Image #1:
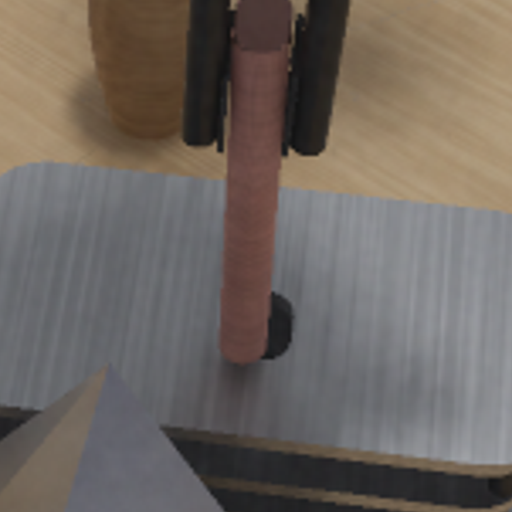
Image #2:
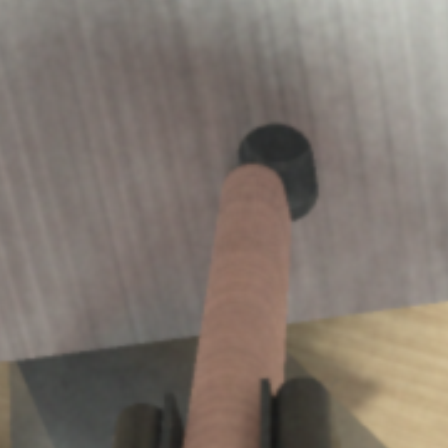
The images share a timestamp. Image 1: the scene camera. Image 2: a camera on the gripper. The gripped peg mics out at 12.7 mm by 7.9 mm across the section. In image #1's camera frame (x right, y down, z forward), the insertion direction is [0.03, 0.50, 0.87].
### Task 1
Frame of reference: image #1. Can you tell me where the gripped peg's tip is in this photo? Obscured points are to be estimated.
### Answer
(243, 334)
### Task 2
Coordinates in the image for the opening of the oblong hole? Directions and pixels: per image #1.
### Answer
(264, 325)
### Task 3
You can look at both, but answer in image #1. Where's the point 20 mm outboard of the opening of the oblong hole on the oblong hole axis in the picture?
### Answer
(274, 252)
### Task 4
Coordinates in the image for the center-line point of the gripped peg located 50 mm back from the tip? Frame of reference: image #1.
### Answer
(256, 125)
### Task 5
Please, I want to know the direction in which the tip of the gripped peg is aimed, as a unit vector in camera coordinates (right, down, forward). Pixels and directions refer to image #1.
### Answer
[0.06, 0.53, 0.85]
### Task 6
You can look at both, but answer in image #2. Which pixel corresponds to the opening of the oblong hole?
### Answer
(278, 174)
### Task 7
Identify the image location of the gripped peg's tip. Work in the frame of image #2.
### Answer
(257, 207)
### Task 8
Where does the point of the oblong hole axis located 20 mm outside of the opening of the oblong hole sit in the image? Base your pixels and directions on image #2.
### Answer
(279, 253)
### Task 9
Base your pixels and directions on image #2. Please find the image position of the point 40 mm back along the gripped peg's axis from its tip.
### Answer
(239, 382)
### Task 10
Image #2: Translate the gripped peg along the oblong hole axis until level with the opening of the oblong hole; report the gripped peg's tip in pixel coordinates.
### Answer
(257, 202)
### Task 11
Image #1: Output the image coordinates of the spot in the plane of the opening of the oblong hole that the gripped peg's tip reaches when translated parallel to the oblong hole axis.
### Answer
(242, 339)
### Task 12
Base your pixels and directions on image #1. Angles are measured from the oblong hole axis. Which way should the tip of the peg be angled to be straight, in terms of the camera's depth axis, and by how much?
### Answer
Away from the camera, 2°
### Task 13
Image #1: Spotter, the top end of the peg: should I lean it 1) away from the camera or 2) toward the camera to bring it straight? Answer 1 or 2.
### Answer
2
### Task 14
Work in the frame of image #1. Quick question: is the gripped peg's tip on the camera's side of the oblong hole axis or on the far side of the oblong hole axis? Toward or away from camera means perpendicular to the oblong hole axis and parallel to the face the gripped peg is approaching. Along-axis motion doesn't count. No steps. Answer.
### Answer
camera's side
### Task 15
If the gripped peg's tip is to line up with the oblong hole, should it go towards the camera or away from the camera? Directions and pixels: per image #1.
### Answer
away
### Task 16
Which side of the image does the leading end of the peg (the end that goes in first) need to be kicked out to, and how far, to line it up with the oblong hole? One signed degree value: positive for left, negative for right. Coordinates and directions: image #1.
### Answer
2°
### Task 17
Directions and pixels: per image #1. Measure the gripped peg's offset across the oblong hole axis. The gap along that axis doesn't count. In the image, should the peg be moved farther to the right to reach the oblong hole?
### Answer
Yes
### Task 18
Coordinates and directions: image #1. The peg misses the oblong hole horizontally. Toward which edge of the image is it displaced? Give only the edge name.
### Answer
left
